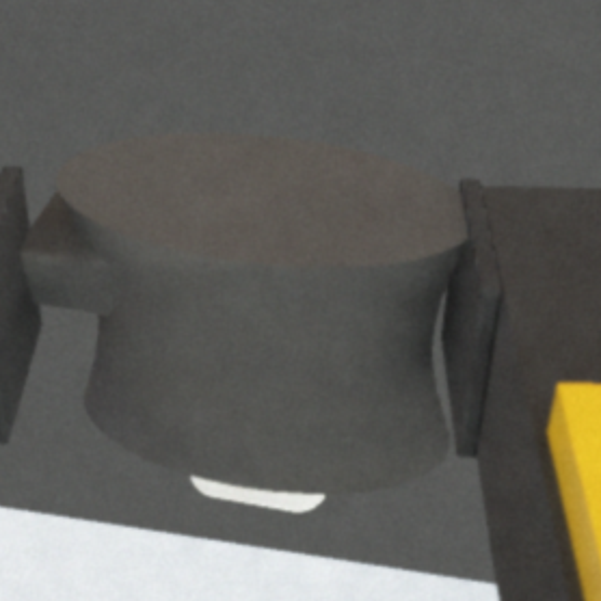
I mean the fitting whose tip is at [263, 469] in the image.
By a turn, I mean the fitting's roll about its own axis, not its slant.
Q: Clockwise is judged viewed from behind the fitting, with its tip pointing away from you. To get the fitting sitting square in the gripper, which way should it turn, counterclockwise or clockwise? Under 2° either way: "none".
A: counterclockwise

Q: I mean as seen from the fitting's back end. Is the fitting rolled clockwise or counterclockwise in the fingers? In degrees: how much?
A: clockwise, 12°
